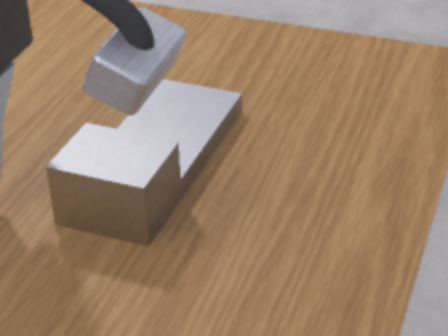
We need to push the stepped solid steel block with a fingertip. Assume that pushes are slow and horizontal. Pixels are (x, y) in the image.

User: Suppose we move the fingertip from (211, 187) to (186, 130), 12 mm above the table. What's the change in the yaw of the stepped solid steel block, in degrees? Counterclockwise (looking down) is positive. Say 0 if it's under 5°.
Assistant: 16

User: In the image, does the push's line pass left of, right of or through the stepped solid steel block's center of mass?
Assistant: Right of it

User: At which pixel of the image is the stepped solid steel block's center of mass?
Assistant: (141, 160)

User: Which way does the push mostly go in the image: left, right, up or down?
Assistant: up
